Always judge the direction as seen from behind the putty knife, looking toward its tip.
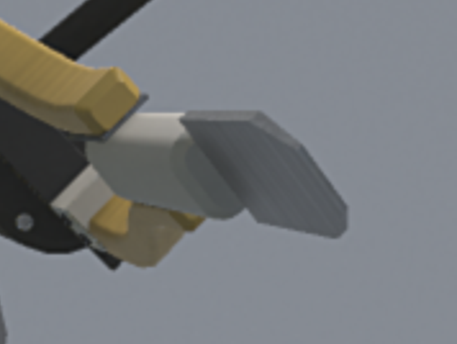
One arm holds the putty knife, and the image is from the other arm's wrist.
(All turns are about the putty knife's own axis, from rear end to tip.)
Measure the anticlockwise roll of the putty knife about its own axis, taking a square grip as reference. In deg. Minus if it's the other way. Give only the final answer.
4

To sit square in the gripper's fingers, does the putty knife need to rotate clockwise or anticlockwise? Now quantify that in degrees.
4° clockwise
